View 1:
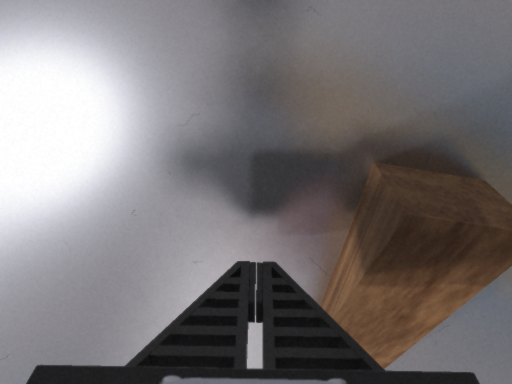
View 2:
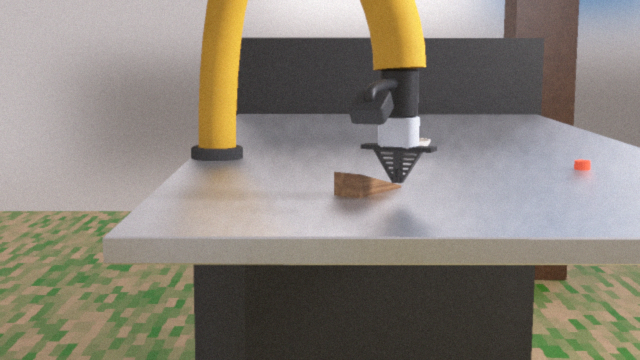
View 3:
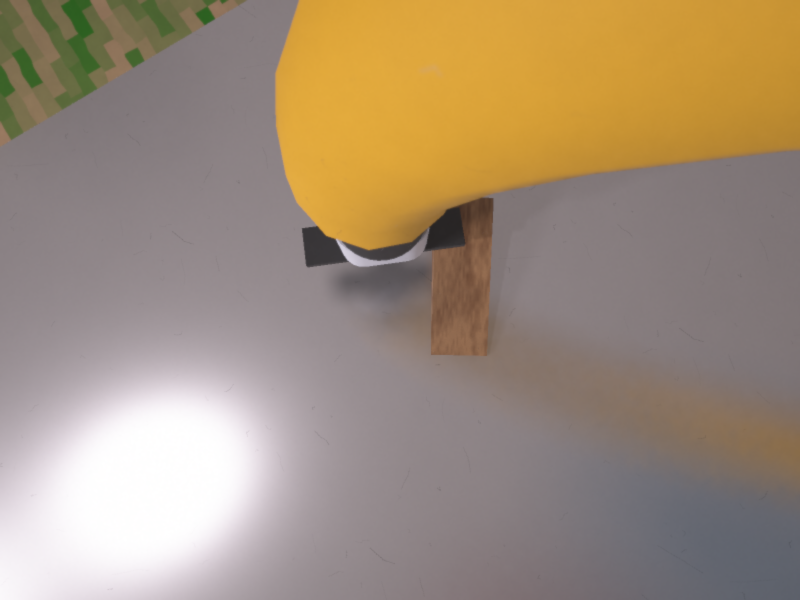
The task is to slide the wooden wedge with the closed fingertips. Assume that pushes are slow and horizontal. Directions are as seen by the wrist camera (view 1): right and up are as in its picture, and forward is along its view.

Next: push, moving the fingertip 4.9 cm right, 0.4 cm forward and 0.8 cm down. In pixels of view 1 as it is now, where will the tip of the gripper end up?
(394, 290)

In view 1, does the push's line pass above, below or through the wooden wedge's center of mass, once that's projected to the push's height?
Through it

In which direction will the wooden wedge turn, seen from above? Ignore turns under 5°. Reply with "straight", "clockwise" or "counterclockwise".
straight

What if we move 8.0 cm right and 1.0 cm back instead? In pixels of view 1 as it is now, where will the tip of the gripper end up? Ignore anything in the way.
(509, 278)
